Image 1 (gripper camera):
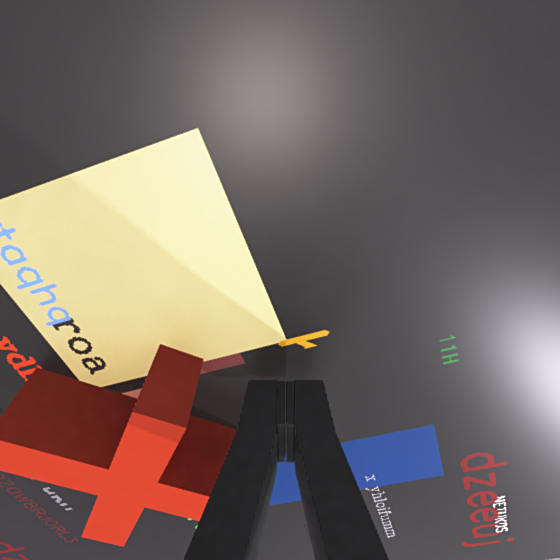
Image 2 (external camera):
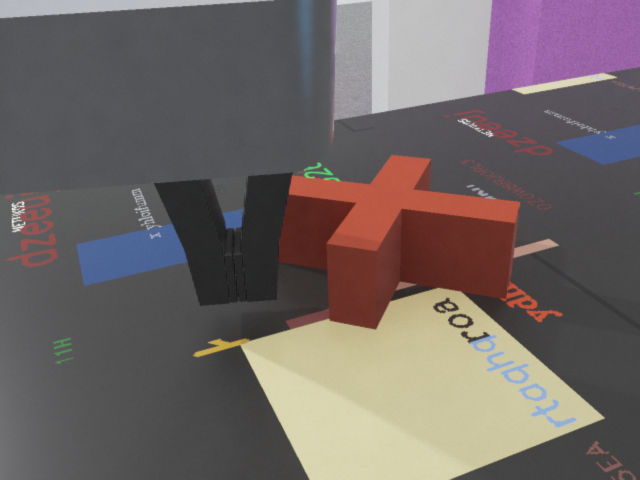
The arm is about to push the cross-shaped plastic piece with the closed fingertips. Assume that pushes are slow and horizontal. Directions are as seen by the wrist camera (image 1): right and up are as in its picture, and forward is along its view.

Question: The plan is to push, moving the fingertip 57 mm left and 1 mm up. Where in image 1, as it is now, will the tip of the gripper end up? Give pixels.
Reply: [110, 396]

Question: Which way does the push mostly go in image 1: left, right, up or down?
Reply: left

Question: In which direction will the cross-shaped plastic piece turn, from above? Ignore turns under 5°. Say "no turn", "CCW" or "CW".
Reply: CCW

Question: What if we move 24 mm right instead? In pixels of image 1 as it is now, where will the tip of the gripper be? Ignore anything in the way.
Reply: [359, 399]

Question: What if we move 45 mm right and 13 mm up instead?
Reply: [423, 360]
